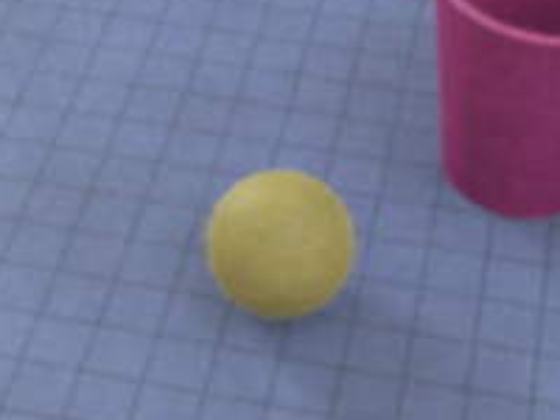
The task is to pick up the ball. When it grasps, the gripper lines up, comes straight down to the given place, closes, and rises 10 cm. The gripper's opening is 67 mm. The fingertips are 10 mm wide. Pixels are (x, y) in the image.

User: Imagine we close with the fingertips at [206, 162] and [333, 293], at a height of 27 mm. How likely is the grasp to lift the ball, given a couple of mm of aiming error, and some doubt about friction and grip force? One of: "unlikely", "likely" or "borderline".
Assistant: likely
